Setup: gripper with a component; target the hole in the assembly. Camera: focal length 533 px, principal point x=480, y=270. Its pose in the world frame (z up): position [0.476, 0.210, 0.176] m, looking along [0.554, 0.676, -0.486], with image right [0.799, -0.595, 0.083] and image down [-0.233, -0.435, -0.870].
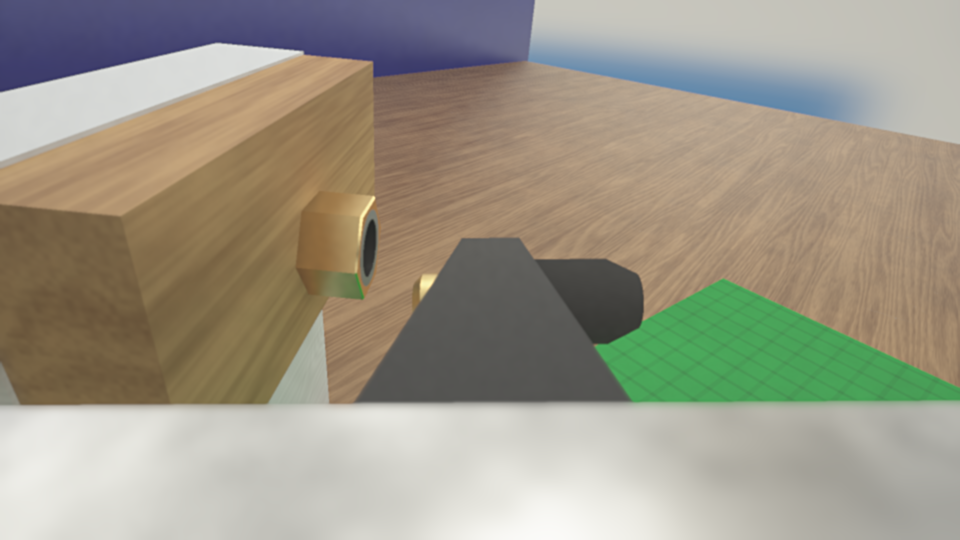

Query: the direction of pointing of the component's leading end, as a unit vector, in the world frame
[-0.79, 0.60, -0.10]

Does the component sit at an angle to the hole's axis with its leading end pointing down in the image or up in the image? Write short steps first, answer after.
Leading end at x=414, y=303
50 mm back along its center line: x=635, y=300
If it were straight, that would be at x=634, y=325
The difference has a component of 24.3 px up in the image
At about 4.42 px/mm, that's 24.3 / 4.42 = 5.5 mm
Its back end leans asin(5.5 / 50) = 6° that way, so its leading end points down in the image
=> down

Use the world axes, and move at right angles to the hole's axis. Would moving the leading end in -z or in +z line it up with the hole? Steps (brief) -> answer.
Move down in the image ≈ -11.7 mm, along [-0.33, -0.39, -0.86]
Move away from the camera ≈ 5.9 mm, along [0.55, 0.66, -0.51]
z: -11.7 × -0.86 + 5.9 × -0.51 = 7.1 mm
=> +z

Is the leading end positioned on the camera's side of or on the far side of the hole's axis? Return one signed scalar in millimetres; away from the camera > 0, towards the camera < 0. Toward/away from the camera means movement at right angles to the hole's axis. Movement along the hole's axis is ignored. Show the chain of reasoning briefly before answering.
Leading end at x=414, y=303, hole at x=369, y=248
Gap along the axis ≈ 12.8 mm
Pushed straight in, it lands at x=358, y=297
Its miss has a component of 5.7 px towards the camera
Scale that way ≈ 0.96 px/mm
Offset = 5.7 / 0.96 = 5.9 mm
=> -5.9

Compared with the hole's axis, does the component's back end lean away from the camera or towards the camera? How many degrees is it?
towards, 1°

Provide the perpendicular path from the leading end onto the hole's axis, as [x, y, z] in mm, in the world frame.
[7.1, 8.5, 7.0]
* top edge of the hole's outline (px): x=372, y=219
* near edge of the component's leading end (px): x=411, y=303
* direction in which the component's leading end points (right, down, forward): [-1.00, 0.01, 0.02]
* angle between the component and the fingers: 90°
